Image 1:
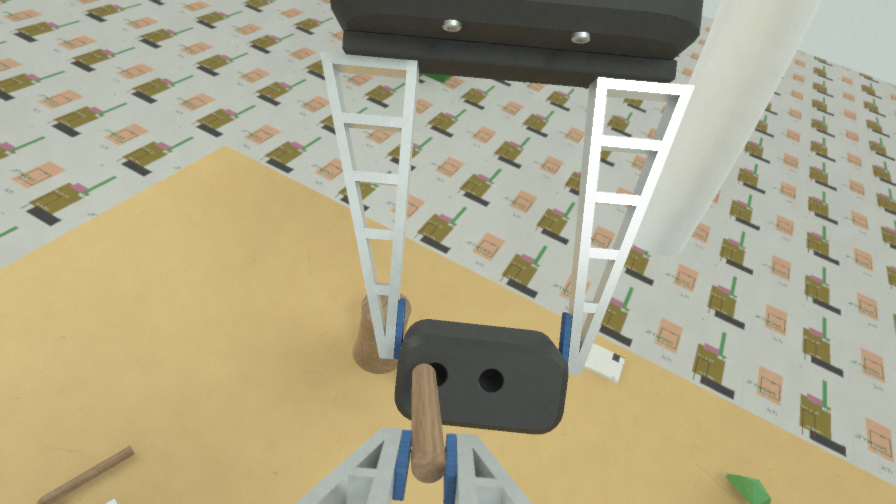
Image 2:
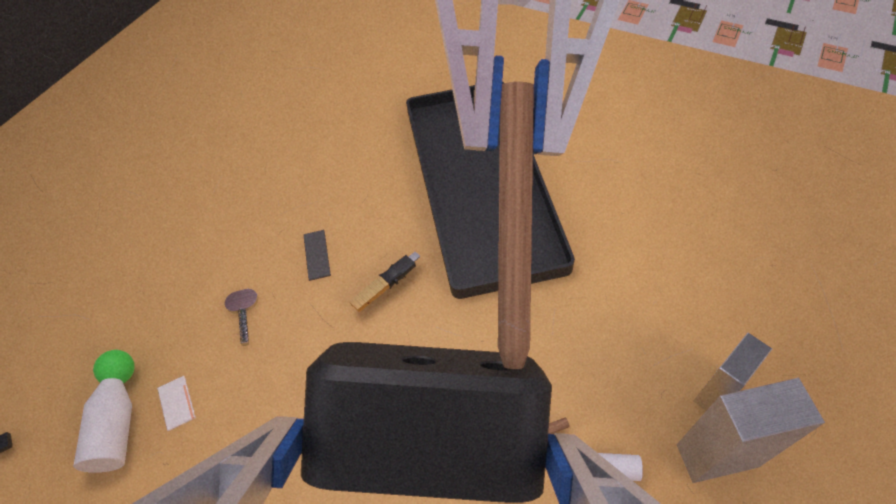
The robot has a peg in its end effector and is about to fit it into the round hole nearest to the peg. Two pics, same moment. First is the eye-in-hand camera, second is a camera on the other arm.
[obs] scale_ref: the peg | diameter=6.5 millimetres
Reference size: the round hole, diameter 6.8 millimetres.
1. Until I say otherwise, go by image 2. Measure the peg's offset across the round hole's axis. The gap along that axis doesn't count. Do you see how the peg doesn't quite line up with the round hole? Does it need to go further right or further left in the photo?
It needs to go further left.
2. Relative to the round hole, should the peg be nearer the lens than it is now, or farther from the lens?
Farther
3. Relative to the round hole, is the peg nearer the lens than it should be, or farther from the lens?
Nearer
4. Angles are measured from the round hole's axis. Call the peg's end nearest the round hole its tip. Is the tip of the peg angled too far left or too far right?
Too far right
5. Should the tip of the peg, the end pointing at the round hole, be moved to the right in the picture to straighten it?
No
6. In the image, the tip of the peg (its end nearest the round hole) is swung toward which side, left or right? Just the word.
right
